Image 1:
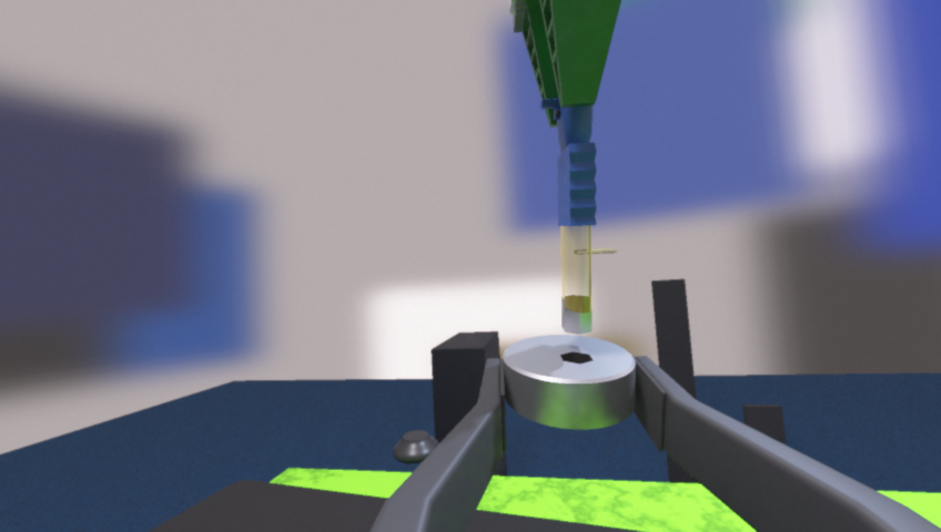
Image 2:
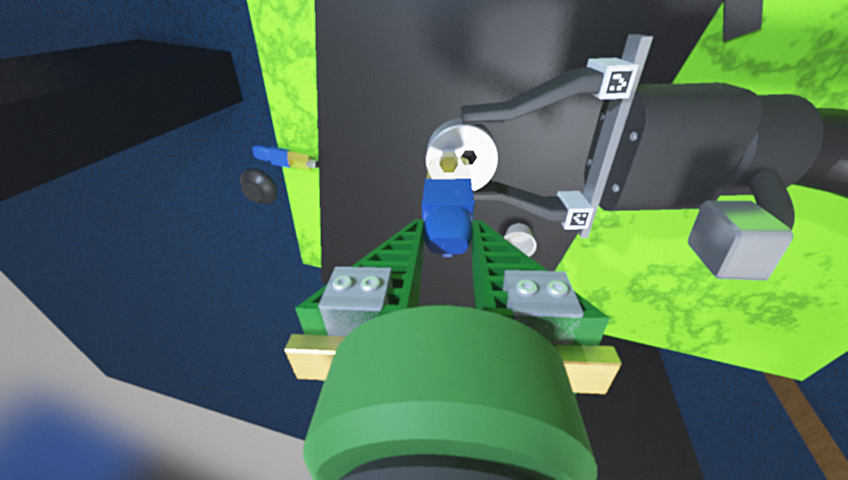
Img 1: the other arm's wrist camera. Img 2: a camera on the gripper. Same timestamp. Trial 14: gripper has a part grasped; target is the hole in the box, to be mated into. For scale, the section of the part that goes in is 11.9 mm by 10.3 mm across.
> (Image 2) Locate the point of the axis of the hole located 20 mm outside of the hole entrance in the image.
(470,170)

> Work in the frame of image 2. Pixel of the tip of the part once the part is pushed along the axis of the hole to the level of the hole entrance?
(448,153)

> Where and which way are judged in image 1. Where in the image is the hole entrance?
(576,357)

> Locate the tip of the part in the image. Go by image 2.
(448,157)

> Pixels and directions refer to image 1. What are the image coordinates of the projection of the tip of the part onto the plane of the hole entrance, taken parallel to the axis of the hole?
(576,345)

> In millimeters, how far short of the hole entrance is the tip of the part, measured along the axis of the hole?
6.2 mm

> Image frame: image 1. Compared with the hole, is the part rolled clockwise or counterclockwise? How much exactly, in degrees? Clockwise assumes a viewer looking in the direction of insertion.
0°

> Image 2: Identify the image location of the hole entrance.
(468,157)

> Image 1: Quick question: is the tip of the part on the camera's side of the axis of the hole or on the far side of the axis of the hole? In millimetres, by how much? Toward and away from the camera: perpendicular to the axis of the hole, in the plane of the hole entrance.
13.3 mm to the far side

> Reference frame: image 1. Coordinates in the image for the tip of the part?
(576,330)

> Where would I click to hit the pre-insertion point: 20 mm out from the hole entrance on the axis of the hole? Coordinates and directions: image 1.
(575,303)

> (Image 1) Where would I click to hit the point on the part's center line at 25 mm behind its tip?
(575,267)

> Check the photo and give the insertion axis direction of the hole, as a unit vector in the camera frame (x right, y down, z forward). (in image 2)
[0.07, -0.59, 0.81]

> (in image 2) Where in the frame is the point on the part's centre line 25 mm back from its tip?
(448,173)
